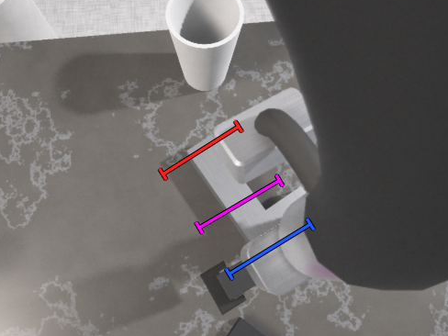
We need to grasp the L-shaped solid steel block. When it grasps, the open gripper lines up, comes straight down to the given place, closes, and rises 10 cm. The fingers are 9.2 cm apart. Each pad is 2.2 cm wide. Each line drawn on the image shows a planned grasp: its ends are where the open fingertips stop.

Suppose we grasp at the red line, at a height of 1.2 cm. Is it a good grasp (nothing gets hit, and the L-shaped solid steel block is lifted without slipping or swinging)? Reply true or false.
false
